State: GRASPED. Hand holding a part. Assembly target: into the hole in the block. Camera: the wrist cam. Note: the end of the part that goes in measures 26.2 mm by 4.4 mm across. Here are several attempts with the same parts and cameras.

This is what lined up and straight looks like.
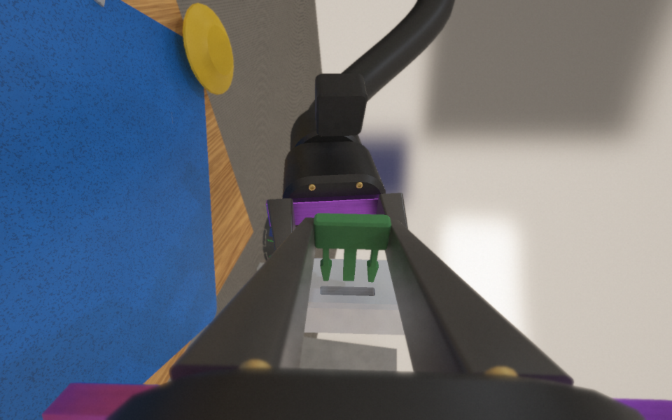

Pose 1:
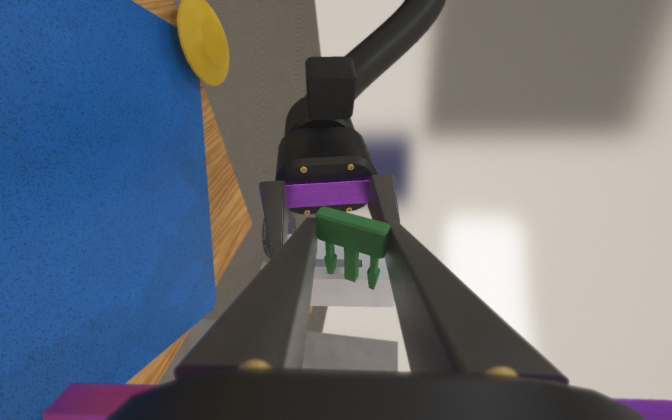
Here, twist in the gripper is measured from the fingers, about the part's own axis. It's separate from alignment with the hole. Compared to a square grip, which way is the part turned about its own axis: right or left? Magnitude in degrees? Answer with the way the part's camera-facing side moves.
Left, 24°
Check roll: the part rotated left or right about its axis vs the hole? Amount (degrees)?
Left, 24°
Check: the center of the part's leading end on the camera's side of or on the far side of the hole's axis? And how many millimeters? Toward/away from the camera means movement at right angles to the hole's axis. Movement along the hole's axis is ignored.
Camera's side, 9.9 mm
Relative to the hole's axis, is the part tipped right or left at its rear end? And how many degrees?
Left, 2°
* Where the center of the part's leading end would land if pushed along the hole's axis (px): x=351, y=279
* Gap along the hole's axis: 1.1 mm

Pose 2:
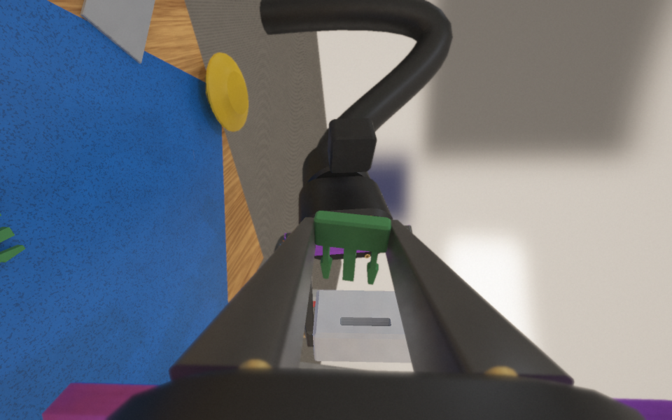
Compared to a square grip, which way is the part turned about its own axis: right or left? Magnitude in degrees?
Left, 7°
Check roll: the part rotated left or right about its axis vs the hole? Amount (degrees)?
Left, 7°
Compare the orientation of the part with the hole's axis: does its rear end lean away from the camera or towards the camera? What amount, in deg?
Towards, 4°
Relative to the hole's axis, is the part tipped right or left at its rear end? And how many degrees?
Right, 1°
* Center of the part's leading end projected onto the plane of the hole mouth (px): x=346, y=321
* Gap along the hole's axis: 33.5 mm

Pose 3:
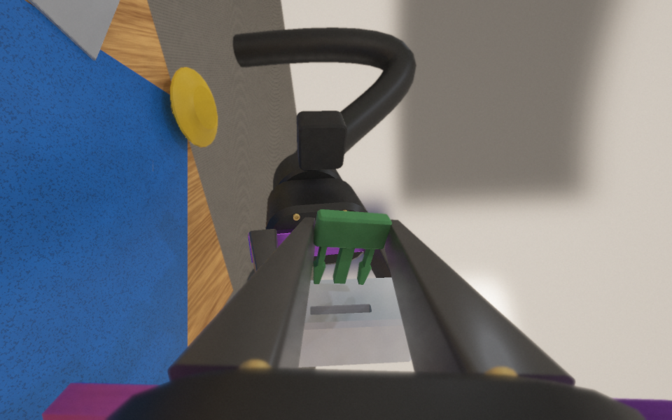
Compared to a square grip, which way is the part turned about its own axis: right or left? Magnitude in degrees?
Right, 10°
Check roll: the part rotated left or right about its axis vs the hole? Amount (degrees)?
Right, 6°
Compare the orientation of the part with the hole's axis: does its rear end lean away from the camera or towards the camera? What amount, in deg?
Towards, 7°
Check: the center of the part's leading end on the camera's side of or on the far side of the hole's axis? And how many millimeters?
Far side, 10.6 mm
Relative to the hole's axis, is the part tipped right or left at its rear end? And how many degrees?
Right, 10°
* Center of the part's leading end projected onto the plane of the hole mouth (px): x=338, y=292
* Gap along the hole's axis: 6.9 mm

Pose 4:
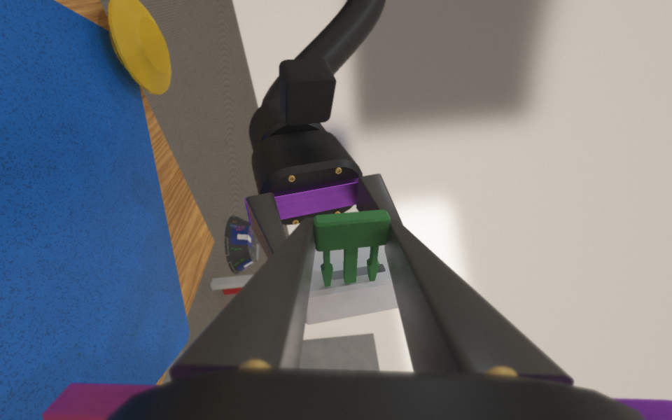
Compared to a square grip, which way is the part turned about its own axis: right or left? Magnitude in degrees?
Right, 10°
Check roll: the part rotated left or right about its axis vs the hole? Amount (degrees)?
Left, 3°
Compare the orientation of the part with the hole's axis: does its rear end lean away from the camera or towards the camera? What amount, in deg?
Away, 4°
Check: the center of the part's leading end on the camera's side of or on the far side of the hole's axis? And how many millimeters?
Camera's side, 7.1 mm
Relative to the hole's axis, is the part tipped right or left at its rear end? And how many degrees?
Left, 1°
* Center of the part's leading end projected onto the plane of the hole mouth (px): x=349, y=282
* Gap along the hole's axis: 1.7 mm

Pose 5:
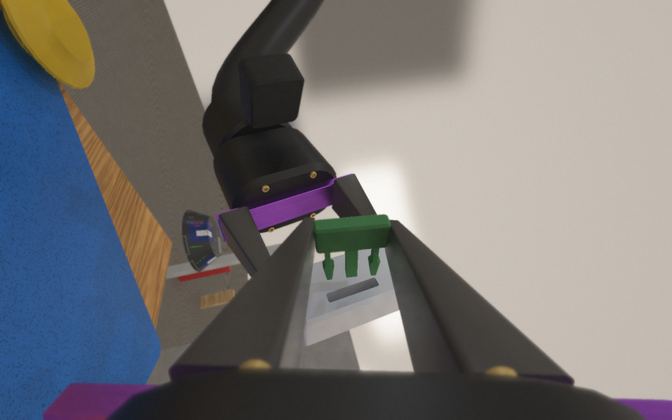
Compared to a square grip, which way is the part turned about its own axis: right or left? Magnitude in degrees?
Right, 6°
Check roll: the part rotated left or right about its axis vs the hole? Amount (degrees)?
Left, 17°
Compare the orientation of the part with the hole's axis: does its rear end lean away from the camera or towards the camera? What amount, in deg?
Towards, 2°
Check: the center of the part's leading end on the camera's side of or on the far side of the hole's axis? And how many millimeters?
Far side, 3.1 mm
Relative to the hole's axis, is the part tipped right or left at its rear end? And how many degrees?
Left, 5°
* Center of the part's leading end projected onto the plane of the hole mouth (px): x=349, y=283
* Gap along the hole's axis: 8.4 mm
